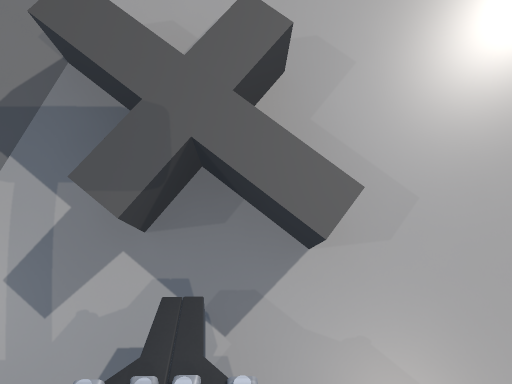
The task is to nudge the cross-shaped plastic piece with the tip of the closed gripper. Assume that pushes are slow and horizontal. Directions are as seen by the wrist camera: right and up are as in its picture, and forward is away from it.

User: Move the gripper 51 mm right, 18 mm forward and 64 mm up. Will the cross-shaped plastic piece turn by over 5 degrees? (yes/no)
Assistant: yes

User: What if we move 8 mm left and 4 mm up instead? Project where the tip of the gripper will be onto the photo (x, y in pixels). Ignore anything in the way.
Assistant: [160, 295]
